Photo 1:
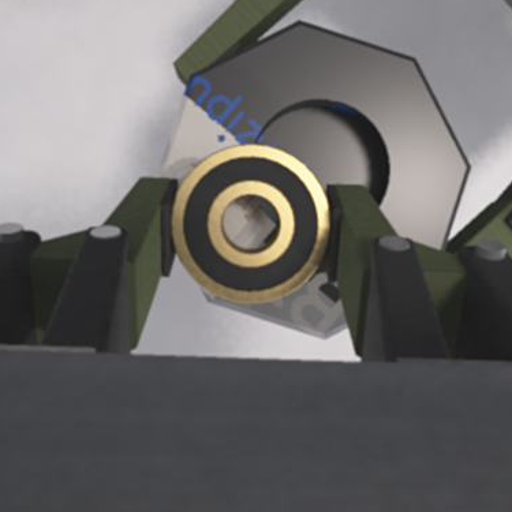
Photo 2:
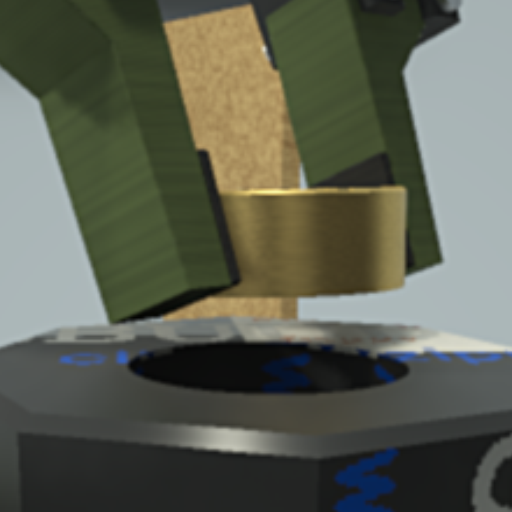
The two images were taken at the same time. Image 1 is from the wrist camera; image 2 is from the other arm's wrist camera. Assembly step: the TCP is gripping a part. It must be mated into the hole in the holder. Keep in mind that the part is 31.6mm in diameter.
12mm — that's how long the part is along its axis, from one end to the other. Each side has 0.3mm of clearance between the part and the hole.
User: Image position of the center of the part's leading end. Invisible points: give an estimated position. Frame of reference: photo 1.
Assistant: (250, 221)
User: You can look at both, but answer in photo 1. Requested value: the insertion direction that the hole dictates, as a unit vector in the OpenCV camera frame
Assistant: [-0.01, 0.01, 1.00]
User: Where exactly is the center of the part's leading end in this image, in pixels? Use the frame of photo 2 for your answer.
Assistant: (282, 286)
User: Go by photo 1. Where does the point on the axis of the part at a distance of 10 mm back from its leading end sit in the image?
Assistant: (250, 223)
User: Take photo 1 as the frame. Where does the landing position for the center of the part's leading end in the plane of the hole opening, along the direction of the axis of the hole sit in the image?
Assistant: (250, 220)
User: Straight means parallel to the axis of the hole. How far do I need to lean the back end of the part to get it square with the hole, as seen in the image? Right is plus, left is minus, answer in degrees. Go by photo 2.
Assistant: 2°
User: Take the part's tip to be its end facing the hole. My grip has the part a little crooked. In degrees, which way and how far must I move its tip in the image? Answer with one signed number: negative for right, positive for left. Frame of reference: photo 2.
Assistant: 2°
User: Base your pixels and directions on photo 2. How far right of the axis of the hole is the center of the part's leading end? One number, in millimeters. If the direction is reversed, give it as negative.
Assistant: 2
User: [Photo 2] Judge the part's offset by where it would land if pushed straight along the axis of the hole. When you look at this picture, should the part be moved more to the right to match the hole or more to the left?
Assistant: left
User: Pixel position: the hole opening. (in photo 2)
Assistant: (268, 364)
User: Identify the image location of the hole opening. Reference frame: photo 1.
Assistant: (319, 169)
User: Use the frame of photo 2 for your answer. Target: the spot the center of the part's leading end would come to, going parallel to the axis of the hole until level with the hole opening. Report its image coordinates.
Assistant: (281, 336)
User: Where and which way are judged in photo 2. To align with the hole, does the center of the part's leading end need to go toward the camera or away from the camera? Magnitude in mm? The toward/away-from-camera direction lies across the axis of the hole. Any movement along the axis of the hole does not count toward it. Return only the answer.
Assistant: toward, 20 mm
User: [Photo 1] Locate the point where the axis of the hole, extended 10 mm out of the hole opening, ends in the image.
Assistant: (325, 165)
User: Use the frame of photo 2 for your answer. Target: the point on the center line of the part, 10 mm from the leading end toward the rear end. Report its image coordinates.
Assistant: (281, 207)
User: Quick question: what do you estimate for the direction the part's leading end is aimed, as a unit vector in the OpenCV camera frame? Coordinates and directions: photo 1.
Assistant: [-0.01, -0.03, 1.00]
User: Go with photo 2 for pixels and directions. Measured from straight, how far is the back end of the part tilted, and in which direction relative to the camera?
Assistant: 2°, away from the camera
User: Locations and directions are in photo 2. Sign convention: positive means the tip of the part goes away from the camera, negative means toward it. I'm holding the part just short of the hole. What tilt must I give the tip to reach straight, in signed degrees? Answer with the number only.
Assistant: 2
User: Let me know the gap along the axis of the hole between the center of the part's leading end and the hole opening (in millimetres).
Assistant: 7 mm
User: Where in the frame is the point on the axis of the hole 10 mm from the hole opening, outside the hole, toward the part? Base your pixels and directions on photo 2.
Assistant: (269, 276)
